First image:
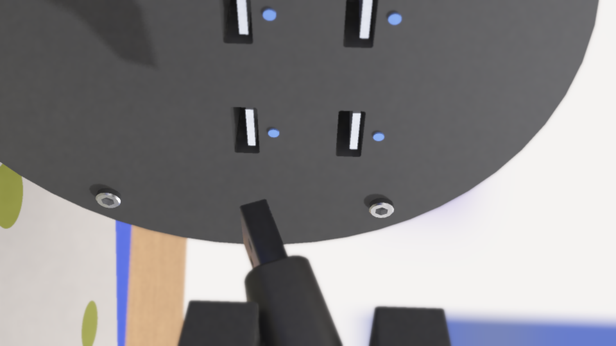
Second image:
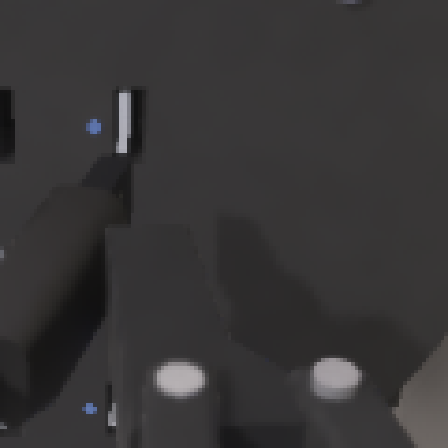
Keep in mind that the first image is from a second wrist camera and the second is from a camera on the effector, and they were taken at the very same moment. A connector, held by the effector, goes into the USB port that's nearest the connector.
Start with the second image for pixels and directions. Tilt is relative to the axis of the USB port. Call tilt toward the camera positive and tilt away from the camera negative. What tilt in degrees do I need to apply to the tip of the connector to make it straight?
+6°
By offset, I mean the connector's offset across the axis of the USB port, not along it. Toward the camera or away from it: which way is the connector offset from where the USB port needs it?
Toward
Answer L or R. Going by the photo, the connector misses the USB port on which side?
L
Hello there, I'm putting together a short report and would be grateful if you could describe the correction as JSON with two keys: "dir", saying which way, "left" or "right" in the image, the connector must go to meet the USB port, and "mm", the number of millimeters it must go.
{"dir": "right", "mm": 3.3}
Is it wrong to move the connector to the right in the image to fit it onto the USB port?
No
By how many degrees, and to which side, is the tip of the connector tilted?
21° to the right
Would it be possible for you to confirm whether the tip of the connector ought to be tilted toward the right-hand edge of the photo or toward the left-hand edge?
It ought to be tilted toward the left-hand edge.
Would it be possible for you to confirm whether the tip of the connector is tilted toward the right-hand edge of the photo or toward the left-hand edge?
It is tilted toward the right-hand edge.
